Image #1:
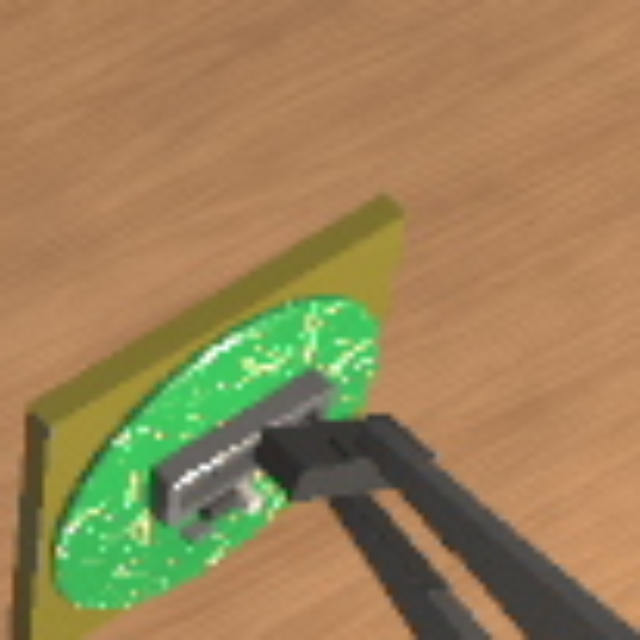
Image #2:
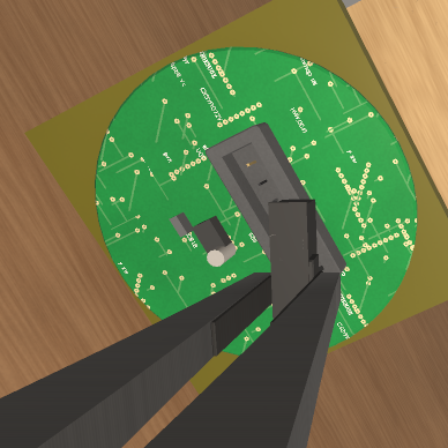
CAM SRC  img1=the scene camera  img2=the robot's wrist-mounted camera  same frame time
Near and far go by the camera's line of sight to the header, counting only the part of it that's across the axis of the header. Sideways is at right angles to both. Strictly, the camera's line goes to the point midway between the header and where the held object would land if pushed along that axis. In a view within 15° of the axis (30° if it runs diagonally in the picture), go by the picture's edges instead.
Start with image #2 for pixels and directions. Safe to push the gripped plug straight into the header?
Not yet. Swing the gripped plug's back end 7° left and 8° down in the image, pivoting on its leading end. Twist it 26° counterclockwise, as seen from its back end. Move the gripped plug 7.8 mm left and 14.6 mm up in the image. Then push it straight in.
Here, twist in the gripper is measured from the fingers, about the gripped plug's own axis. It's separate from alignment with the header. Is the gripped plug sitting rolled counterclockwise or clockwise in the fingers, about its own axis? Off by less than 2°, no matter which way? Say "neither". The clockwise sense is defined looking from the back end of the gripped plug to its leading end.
neither
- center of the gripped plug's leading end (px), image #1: [320, 434]
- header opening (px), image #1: [250, 459]
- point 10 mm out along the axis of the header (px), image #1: [278, 489]
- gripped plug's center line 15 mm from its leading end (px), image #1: [360, 475]
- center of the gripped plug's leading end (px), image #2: [301, 270]
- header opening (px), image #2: [274, 214]
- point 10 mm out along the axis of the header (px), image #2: [260, 224]
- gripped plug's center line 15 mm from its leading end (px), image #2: [291, 283]
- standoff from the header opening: 4.3 mm
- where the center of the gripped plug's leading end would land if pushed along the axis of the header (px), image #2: [306, 264]
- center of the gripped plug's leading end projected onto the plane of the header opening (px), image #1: [307, 421]
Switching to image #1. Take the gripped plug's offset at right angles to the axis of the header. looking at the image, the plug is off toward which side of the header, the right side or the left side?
the right side
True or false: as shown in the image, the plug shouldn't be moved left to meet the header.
False
